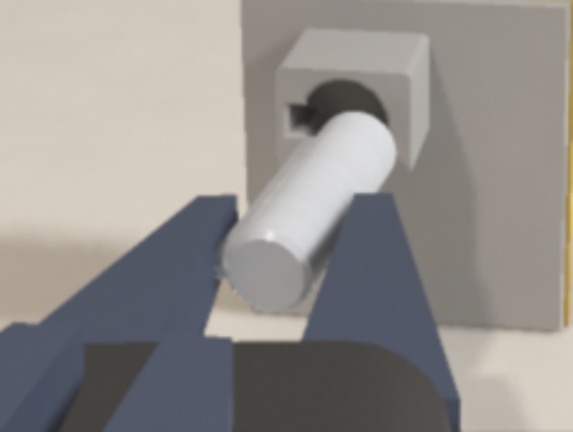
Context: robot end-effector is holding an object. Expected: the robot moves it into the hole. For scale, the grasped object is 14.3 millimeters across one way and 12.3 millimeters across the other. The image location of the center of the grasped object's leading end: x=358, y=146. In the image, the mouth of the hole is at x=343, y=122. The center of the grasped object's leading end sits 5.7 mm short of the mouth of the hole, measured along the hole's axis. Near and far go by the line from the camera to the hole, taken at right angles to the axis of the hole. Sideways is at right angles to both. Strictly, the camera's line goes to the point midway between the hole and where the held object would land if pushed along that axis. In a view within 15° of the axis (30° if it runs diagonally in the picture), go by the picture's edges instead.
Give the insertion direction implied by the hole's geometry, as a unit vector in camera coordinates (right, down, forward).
[0.11, -0.32, 0.94]
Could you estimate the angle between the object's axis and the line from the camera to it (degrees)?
28.8
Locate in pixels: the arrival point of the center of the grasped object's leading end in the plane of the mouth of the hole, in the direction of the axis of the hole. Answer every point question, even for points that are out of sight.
x=365, y=133
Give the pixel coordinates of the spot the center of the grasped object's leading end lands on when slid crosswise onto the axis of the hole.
x=336, y=136
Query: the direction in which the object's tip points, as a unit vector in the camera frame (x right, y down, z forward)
[0.21, -0.33, 0.92]
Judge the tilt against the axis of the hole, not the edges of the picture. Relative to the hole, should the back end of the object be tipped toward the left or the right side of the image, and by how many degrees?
Toward the right side, 4.6 degrees
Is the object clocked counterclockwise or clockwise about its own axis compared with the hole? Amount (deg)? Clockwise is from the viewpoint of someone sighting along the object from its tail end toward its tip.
2.2° counterclockwise
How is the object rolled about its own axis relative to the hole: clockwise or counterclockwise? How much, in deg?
2.2° counterclockwise
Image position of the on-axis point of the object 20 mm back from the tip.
x=319, y=200
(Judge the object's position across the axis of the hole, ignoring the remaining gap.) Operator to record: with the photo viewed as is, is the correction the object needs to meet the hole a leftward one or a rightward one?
Leftward
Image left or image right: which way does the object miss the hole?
Image right
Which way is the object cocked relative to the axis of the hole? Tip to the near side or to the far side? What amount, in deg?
3.7° to the near side
